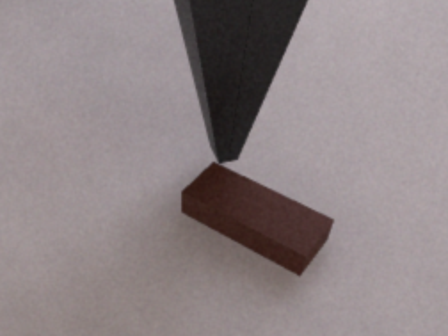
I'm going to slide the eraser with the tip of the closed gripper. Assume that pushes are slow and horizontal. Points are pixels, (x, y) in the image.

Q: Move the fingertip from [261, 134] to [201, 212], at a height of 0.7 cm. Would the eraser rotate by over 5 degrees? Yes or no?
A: Yes
